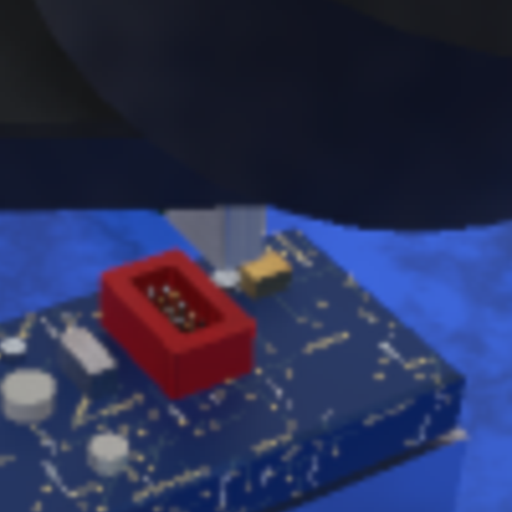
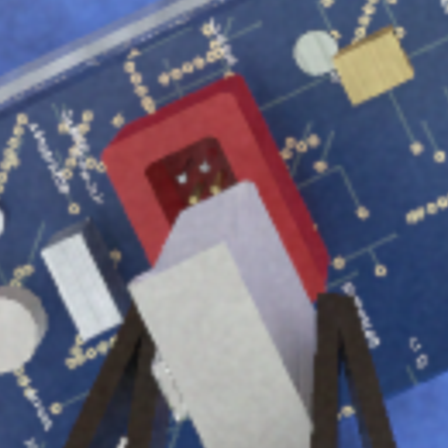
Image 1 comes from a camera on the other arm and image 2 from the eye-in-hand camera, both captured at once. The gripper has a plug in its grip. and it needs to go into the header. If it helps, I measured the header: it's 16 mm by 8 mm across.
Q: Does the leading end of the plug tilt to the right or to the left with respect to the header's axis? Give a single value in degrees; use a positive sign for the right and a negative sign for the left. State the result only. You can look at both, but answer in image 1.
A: 0
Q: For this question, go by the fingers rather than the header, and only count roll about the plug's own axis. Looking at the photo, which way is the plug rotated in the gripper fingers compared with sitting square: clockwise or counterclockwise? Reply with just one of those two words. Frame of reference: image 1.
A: counterclockwise
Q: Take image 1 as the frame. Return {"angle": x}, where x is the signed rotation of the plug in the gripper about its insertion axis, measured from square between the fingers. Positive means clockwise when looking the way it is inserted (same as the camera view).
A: {"angle": -26}
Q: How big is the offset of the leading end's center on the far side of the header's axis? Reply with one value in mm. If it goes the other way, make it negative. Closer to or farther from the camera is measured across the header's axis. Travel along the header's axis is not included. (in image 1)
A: -0.1
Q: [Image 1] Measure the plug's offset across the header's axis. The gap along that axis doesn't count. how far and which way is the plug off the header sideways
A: 4.9 mm right
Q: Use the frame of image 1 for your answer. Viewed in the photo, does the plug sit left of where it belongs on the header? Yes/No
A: No
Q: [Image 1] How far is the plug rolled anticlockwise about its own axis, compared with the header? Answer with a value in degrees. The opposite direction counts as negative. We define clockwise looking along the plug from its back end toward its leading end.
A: 0
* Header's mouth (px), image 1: (177, 298)
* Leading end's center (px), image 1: (214, 239)
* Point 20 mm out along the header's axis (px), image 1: (183, 187)
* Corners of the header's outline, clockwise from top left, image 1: (126, 278), (171, 264), (228, 319), (182, 335)
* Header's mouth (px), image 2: (213, 223)
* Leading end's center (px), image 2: (251, 272)
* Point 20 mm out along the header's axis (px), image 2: (181, 301)
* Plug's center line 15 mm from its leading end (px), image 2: (232, 343)
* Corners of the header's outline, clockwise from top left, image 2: (141, 167), (214, 132), (285, 278), (211, 314)
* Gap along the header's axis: 11.3 mm
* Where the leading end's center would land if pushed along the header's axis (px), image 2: (262, 231)
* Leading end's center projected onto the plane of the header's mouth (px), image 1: (209, 301)
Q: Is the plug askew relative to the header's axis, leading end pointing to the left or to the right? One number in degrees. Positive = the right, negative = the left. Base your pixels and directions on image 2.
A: 0
